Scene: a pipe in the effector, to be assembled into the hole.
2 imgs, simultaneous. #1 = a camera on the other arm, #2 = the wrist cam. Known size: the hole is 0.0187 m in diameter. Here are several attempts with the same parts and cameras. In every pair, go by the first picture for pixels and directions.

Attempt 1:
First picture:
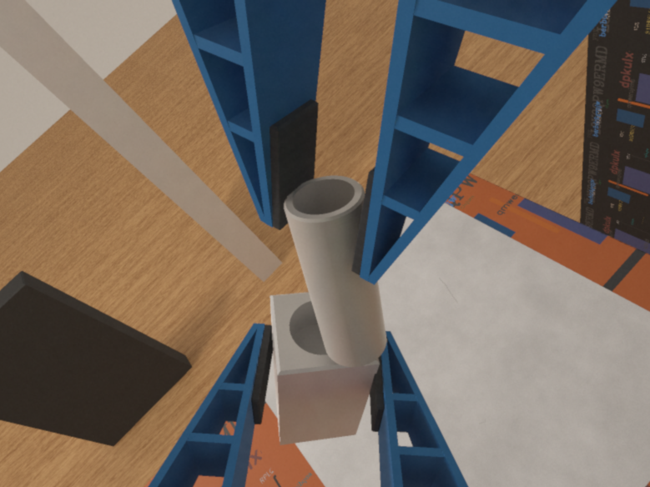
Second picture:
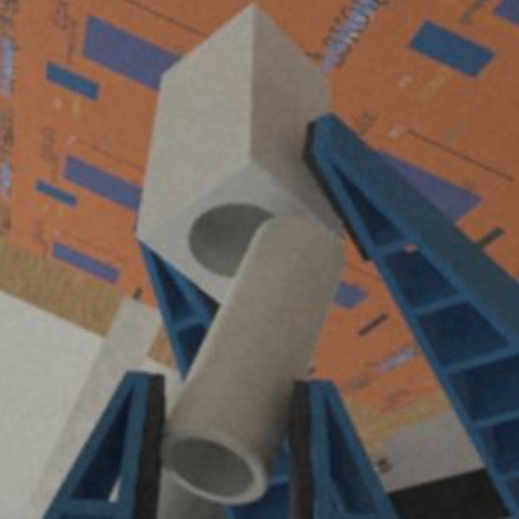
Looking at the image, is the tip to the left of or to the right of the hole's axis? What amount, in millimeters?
Right, 10.3 mm
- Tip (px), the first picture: [355, 340]

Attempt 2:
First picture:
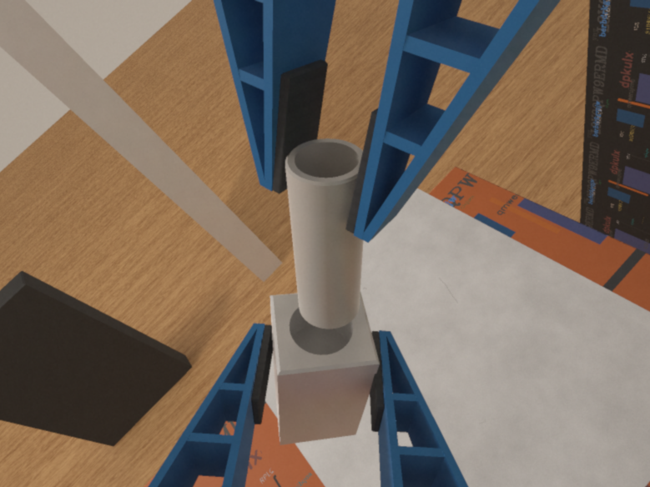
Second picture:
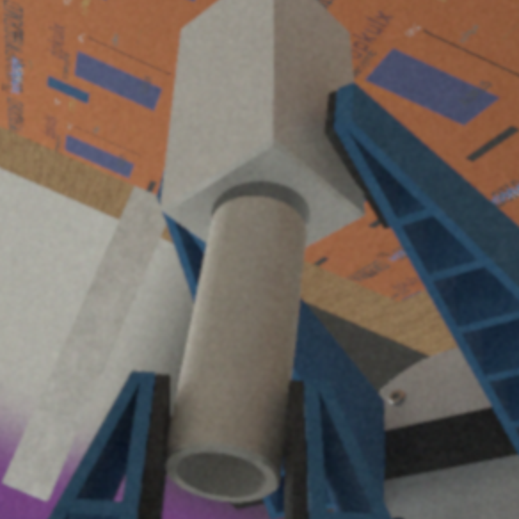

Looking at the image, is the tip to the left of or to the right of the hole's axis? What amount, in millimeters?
Right, 1.5 mm
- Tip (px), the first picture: [329, 303]
